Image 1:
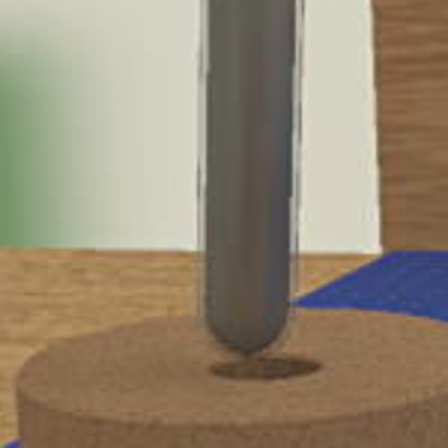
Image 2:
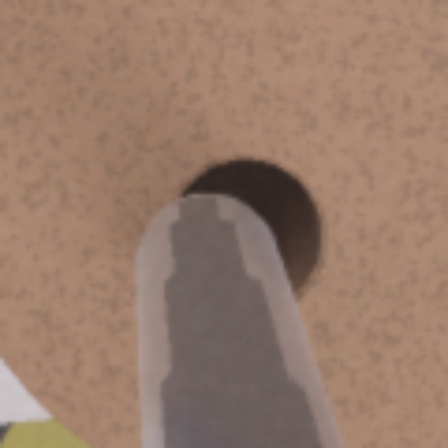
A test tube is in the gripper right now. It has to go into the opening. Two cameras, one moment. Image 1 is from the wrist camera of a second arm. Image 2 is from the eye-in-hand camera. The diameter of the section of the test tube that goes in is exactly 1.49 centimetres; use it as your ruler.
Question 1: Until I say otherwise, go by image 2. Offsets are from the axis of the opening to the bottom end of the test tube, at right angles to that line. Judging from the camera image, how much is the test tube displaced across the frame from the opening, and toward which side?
5 mm toward the left

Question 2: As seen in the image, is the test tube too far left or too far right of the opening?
Too far left

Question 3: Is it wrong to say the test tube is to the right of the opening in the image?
Yes

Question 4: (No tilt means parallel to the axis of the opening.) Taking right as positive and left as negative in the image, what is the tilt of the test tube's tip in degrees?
-3°

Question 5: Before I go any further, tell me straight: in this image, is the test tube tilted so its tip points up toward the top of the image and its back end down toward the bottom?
Yes

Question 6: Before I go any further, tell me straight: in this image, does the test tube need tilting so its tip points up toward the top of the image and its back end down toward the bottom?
No
